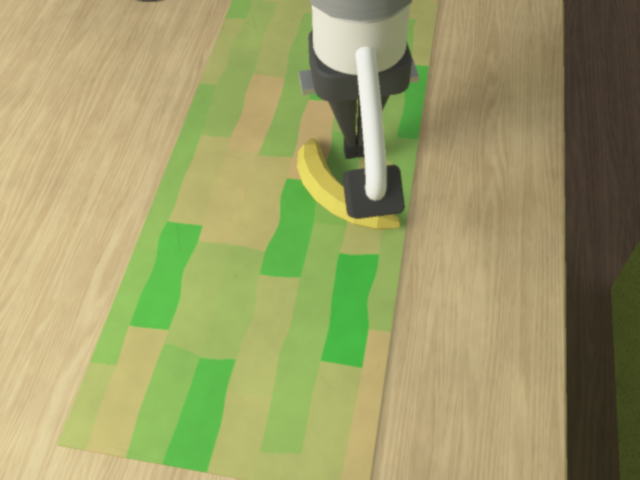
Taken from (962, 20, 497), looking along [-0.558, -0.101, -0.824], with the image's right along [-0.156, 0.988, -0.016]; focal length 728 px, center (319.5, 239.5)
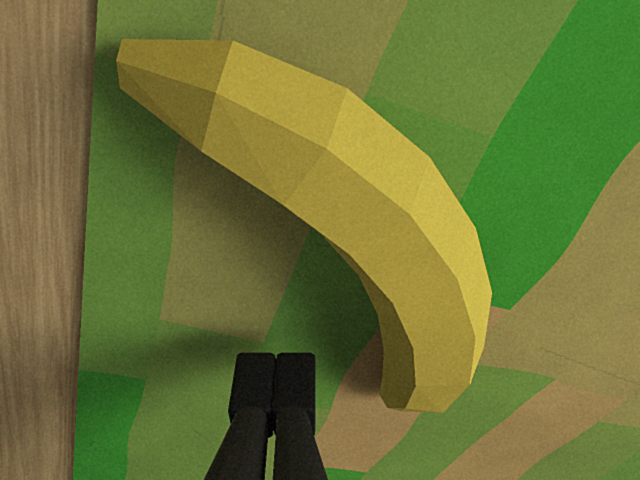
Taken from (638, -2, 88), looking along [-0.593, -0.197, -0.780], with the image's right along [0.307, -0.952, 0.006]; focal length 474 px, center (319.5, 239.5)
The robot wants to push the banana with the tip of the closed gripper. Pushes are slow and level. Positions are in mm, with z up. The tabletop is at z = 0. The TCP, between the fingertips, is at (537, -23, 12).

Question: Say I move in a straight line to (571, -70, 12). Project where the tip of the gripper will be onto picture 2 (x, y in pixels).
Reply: (505, 318)

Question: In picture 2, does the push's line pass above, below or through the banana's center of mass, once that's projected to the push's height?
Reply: Below it

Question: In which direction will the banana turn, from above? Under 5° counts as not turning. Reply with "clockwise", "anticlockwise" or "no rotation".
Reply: anticlockwise
